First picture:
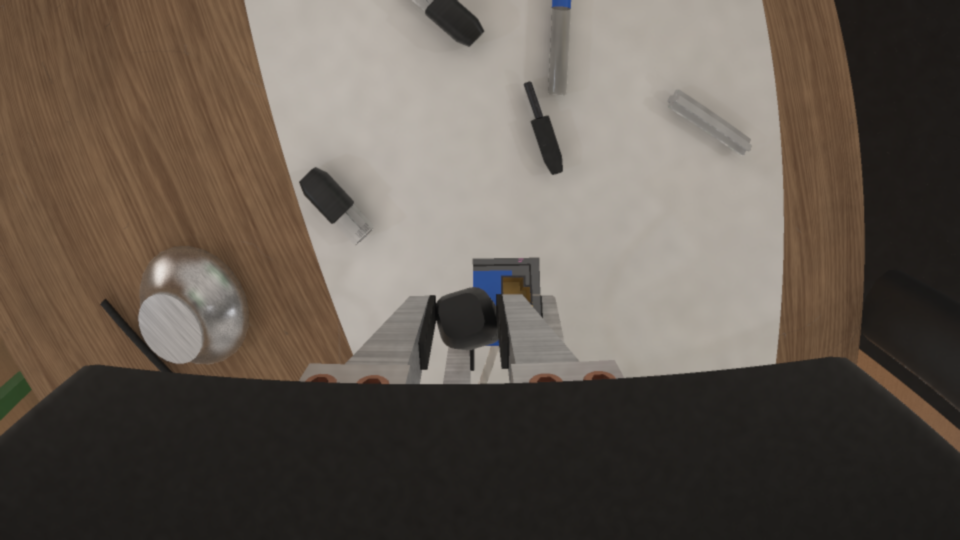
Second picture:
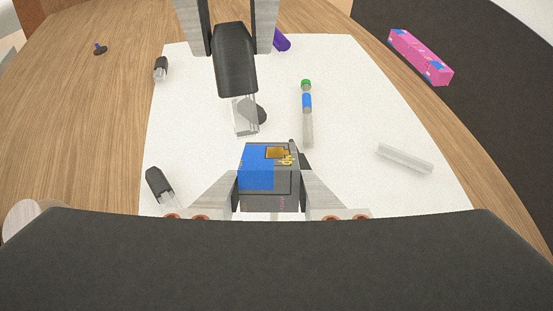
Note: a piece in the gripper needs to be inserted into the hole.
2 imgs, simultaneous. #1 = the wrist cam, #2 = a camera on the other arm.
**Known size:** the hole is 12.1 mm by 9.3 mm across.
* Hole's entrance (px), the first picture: [513, 295]
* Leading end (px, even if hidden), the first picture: [481, 327]
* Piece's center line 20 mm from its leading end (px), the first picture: [473, 322]
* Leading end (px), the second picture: [244, 134]
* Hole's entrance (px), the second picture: [275, 152]
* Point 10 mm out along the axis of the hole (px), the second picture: [275, 129]
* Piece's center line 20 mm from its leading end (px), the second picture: [236, 80]
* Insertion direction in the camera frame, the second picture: [0.00, 0.92, 0.39]
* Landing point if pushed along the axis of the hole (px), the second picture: [245, 162]
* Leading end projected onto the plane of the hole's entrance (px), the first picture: [481, 327]
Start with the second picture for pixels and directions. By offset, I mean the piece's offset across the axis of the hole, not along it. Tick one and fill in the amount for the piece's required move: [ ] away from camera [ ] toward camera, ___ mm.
Away from camera, 10.1 mm
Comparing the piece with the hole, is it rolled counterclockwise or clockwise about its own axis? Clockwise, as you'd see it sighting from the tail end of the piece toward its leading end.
Counterclockwise
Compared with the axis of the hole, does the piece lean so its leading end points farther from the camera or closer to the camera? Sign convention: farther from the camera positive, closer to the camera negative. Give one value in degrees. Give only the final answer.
-4
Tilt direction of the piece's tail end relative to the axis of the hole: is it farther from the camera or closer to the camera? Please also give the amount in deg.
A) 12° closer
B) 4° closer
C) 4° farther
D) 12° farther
C
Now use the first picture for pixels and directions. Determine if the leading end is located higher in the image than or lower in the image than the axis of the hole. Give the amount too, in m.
0.0110 m lower
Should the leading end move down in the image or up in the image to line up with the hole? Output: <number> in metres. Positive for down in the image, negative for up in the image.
-0.0110
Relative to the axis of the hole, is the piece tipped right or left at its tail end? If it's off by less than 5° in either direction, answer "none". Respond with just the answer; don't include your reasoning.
Left
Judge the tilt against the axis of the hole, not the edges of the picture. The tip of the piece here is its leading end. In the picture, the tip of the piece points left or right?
right
